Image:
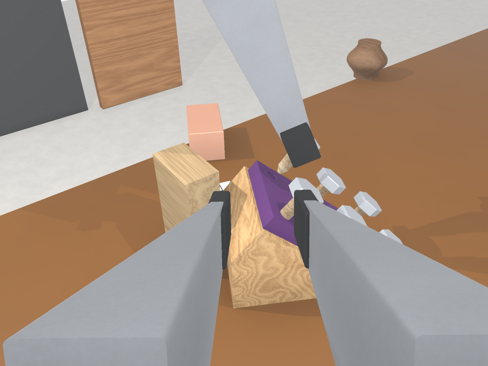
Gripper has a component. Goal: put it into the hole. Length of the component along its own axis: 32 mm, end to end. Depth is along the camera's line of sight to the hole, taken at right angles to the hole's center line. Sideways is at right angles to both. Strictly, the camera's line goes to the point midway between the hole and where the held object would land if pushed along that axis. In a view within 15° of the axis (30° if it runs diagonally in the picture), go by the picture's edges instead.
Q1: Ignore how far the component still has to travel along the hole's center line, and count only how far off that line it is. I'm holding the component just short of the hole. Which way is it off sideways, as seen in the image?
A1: Right.
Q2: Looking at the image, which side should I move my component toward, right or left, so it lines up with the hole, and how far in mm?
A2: Left, 2.6 mm
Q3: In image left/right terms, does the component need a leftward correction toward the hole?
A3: Yes
